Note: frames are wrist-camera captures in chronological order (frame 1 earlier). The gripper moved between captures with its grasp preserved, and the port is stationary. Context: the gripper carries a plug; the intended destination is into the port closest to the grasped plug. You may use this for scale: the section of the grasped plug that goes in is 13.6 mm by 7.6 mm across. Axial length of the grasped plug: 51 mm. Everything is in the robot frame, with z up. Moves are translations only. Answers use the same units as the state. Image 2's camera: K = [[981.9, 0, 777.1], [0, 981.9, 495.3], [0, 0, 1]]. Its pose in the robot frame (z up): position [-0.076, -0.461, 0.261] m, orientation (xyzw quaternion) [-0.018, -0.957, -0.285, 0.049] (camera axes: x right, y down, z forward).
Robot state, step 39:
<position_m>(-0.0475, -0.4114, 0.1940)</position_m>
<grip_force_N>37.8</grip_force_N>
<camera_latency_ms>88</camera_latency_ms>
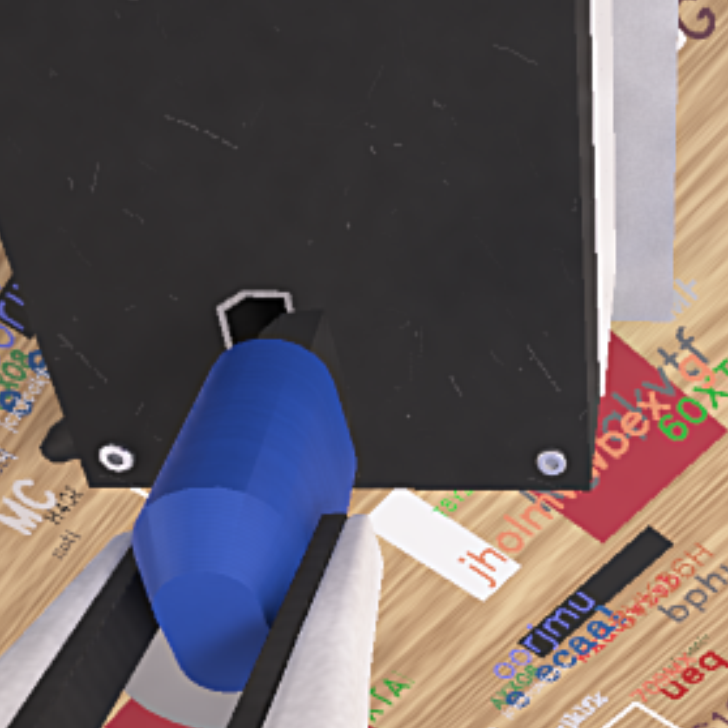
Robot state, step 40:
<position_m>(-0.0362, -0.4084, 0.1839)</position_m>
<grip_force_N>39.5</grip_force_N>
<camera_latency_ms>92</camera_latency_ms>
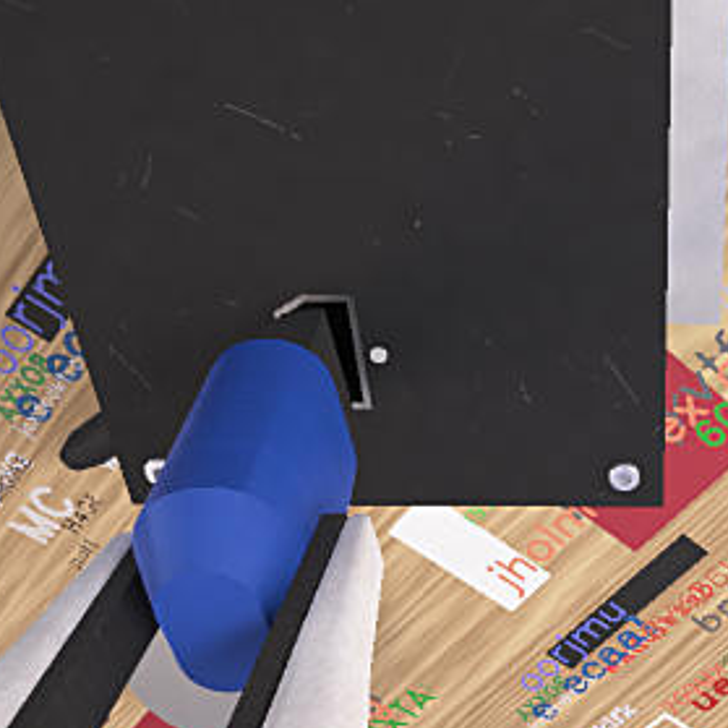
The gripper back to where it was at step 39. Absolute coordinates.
(-0.0475, -0.4114, 0.1940)
